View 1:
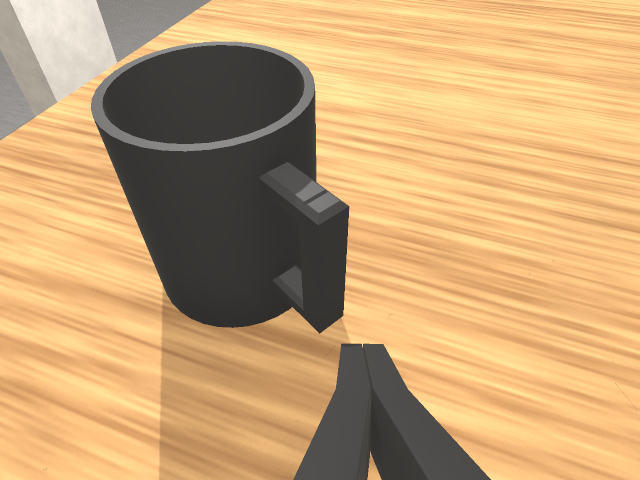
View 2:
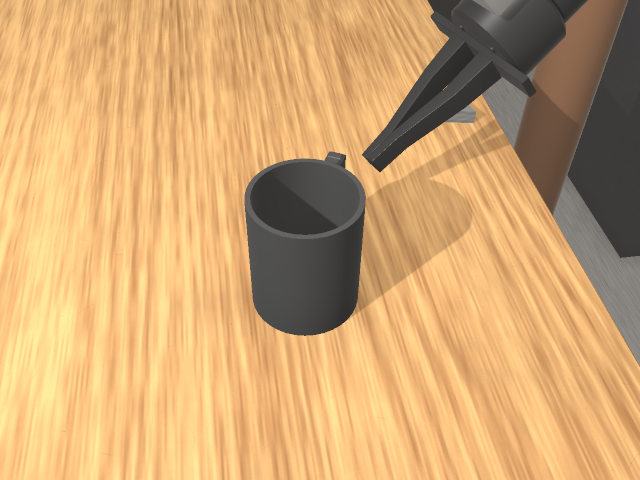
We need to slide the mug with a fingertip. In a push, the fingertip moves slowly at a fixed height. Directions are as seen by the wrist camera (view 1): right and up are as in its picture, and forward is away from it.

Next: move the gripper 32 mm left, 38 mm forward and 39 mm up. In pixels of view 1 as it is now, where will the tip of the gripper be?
(264, 231)

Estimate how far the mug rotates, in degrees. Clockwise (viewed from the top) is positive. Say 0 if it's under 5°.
0

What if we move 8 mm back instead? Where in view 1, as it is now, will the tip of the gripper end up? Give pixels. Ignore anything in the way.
(364, 379)

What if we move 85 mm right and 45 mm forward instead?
(576, 336)
